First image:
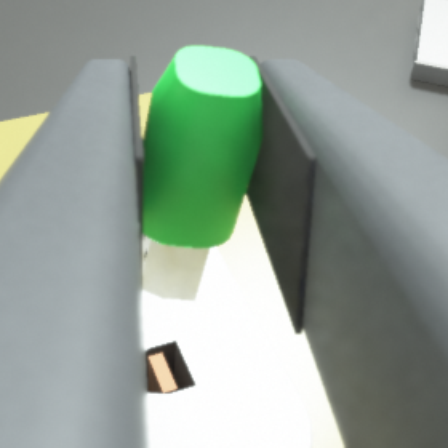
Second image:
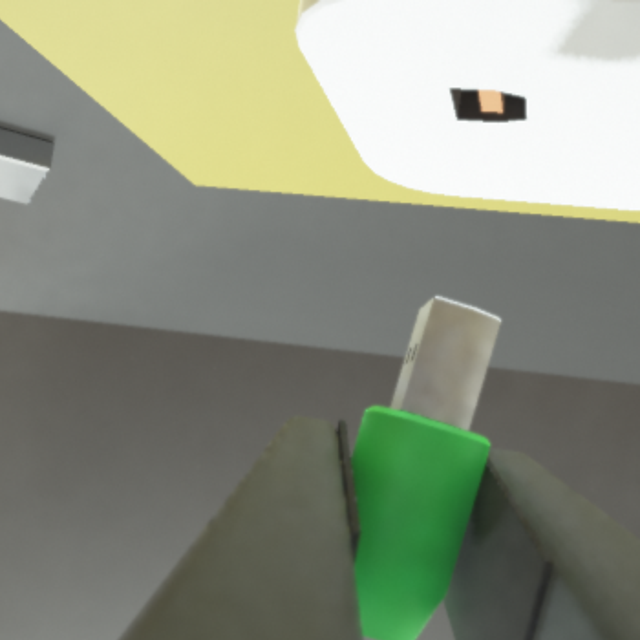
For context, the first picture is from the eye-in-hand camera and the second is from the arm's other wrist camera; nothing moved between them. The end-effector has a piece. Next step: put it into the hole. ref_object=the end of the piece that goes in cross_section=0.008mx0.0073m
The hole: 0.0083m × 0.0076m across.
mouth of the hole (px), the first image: x=162, y=369
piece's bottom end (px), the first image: x=165, y=276
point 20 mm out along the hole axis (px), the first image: x=167, y=279
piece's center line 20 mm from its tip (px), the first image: x=193, y=164
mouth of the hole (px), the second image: x=489, y=106
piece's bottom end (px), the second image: x=461, y=311
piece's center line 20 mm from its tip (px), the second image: x=405, y=498
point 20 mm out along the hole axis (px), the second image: x=458, y=296
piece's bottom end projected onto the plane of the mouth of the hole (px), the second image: x=494, y=104
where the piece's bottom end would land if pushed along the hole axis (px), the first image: x=160, y=373
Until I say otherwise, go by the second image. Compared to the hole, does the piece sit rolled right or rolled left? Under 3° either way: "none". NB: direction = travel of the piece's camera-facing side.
right
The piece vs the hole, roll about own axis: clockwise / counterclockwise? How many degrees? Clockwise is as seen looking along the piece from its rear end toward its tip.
18° clockwise
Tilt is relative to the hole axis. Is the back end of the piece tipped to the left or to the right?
left
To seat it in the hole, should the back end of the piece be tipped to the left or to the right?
right
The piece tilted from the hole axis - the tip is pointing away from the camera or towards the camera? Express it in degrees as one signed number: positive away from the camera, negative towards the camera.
2
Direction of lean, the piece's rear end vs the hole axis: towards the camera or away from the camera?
towards
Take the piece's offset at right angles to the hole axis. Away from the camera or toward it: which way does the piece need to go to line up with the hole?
away
